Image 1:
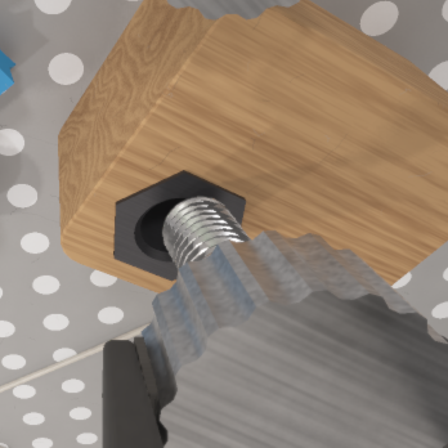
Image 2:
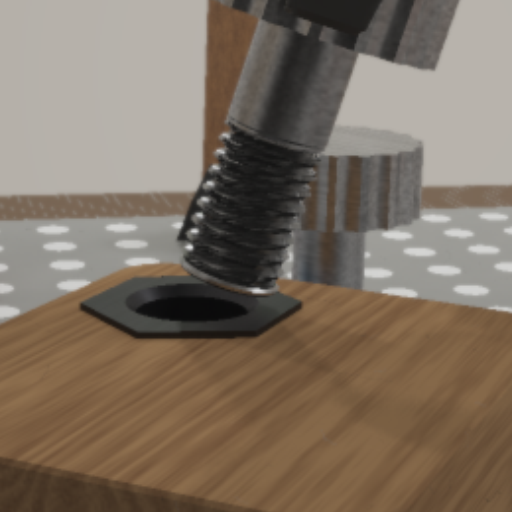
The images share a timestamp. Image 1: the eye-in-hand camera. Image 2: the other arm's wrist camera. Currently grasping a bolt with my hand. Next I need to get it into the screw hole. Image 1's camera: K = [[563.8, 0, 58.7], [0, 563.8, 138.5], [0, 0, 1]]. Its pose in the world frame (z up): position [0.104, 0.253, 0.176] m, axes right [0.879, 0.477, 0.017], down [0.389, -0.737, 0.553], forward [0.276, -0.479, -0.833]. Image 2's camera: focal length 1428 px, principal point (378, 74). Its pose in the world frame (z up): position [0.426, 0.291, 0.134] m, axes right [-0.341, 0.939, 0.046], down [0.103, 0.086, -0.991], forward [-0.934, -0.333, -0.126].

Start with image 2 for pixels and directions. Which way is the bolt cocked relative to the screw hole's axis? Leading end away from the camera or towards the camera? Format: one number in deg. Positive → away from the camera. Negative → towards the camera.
0
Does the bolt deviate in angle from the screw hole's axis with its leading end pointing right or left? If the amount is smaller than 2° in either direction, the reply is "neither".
left
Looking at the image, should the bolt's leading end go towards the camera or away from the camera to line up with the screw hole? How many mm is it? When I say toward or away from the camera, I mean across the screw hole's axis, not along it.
away, 3.3 mm
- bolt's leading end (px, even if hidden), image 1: (197, 228)
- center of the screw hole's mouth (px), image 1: (177, 230)
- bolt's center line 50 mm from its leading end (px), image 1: (265, 345)
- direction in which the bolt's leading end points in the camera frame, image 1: [-0.02, -0.29, 0.96]
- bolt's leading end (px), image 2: (227, 277)
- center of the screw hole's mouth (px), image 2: (192, 301)
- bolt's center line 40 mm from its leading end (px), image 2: (295, 76)
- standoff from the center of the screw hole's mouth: 5.7 mm
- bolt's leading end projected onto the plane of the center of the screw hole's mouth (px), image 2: (226, 307)
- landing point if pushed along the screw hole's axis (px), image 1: (192, 214)
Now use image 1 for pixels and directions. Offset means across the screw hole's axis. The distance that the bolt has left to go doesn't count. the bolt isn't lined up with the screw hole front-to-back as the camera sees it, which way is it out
forward, toward the camera
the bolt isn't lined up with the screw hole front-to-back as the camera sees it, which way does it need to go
back, away from the camera
